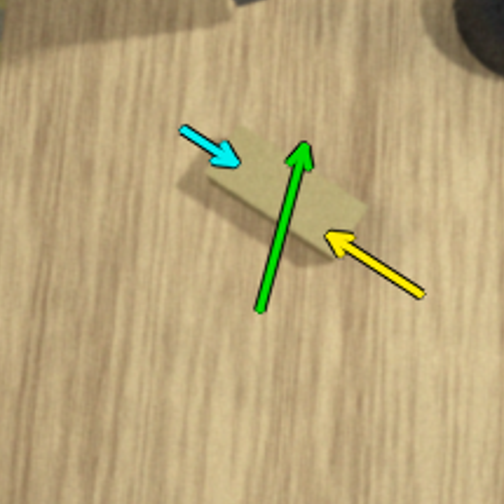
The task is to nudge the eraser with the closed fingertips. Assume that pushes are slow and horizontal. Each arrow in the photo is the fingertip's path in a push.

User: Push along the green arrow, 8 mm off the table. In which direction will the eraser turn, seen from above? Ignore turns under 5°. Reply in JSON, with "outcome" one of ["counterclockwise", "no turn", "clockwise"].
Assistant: {"outcome": "counterclockwise"}
